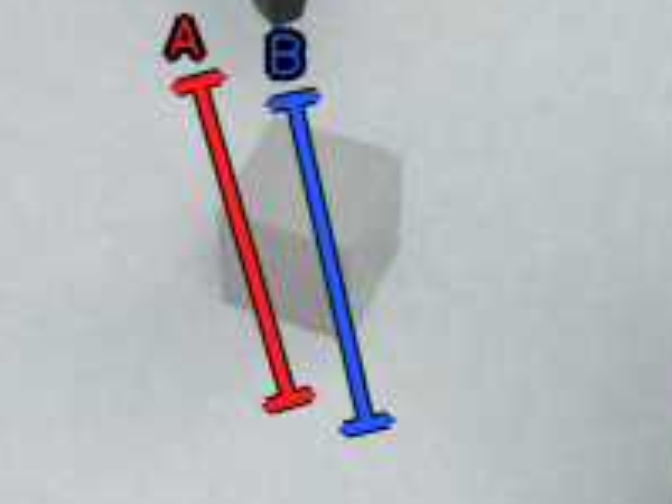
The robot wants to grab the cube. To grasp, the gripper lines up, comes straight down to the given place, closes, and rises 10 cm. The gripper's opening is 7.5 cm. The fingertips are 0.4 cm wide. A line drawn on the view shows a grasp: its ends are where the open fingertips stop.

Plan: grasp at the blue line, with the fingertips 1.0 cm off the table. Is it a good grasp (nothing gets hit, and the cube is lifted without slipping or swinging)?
Yes
